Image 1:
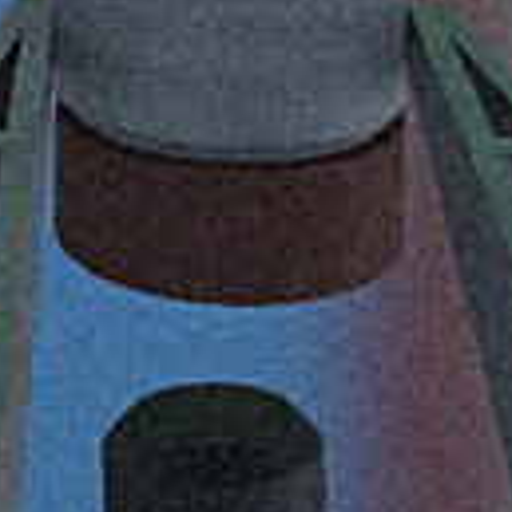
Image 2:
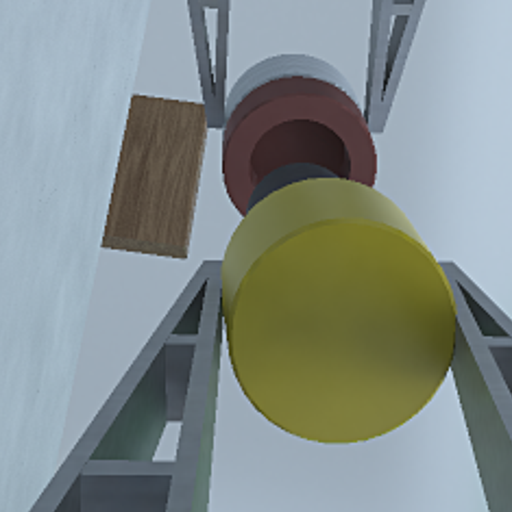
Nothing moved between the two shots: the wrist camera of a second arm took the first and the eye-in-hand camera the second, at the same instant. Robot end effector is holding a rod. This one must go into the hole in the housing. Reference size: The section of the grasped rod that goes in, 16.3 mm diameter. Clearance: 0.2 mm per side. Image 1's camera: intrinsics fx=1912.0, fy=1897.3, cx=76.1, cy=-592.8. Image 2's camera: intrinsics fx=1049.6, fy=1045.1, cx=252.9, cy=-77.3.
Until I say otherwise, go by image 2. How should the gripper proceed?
Swing the rod's back end 4° to the left and 5° away from the viewer, pivoting on its tip. Move the rod 1.3 mm to the right and 1.2 mm toward the viewer. Then slide it straight in.
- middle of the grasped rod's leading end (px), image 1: (210, 412)
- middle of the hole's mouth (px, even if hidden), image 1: (227, 233)
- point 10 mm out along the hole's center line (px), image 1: (226, 372)
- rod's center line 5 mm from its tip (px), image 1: (214, 485)
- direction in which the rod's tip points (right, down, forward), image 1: [-0.04, -0.99, 0.15]
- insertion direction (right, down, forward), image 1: [0.01, -1.00, 0.04]
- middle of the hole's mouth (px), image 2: (299, 167)
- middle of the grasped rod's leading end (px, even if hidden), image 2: (298, 211)
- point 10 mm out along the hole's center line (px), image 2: (304, 192)
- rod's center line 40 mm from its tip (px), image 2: (343, 329)
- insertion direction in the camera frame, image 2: [-0.02, -0.16, 0.99]
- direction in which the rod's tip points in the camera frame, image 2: [-0.08, -0.06, 0.99]
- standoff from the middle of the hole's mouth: 13.6 mm
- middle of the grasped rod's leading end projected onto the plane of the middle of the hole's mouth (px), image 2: (293, 175)
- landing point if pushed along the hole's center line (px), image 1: (212, 225)

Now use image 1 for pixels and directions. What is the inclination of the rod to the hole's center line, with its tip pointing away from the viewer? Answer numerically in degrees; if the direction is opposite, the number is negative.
6

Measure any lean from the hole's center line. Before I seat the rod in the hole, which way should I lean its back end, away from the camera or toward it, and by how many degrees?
Away from the camera, by 6 degrees.
